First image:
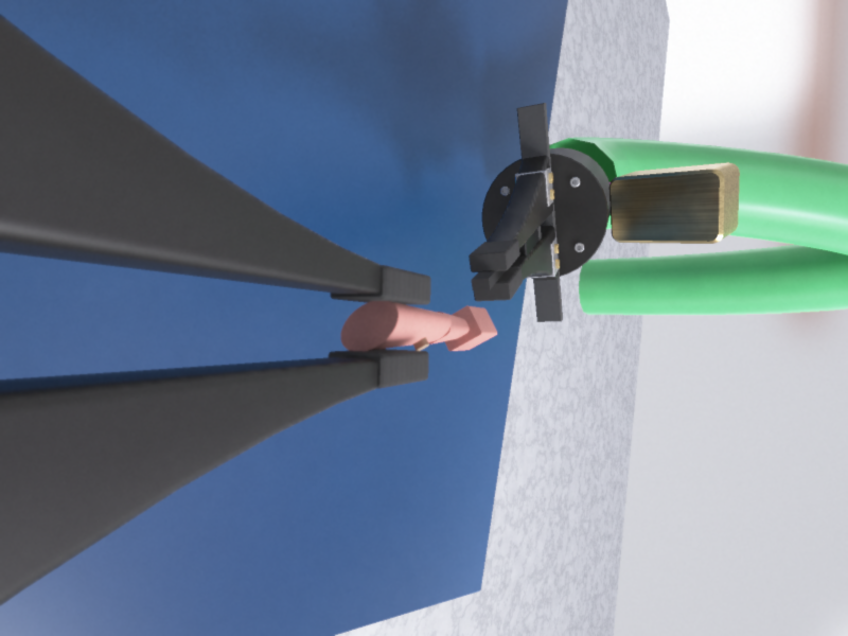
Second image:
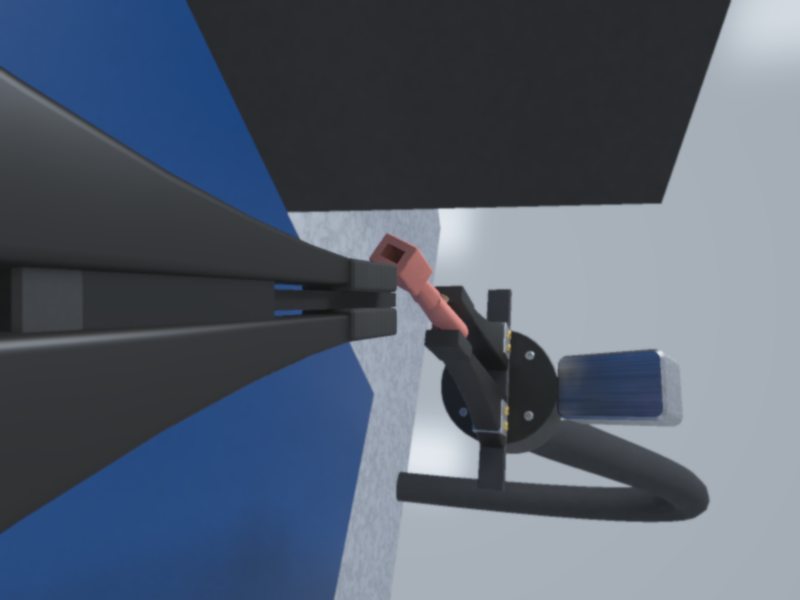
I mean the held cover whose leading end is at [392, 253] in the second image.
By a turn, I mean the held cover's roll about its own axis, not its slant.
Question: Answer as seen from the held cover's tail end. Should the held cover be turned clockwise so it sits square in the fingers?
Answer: yes

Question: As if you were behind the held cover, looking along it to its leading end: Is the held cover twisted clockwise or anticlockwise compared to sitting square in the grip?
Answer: anticlockwise

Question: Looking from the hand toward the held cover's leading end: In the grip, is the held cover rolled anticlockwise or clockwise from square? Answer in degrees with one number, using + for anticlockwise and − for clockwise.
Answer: 29

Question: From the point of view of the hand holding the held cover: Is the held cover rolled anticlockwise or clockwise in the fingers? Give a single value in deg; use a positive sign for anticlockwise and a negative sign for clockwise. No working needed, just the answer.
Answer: 29
